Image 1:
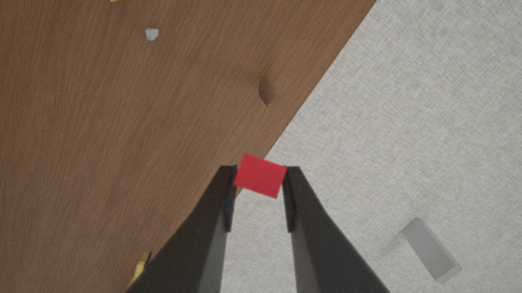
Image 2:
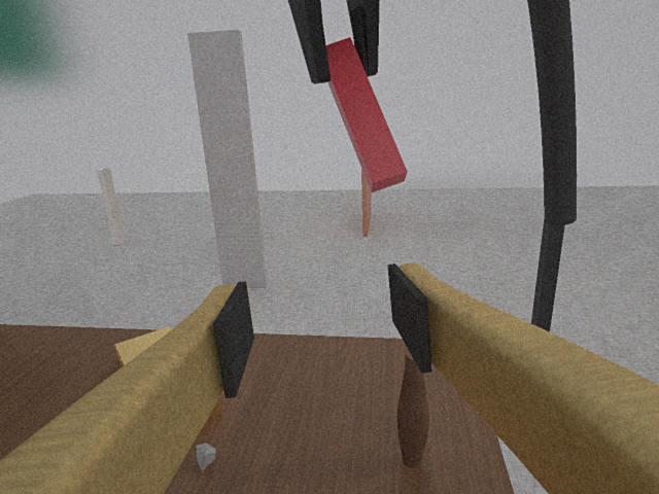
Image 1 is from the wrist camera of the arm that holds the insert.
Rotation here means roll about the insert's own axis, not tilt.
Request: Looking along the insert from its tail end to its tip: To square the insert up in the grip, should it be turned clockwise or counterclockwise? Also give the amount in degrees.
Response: 17.9 degrees counterclockwise
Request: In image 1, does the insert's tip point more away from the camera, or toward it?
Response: away
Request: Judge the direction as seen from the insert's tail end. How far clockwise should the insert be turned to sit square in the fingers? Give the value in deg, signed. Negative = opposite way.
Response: -17.9
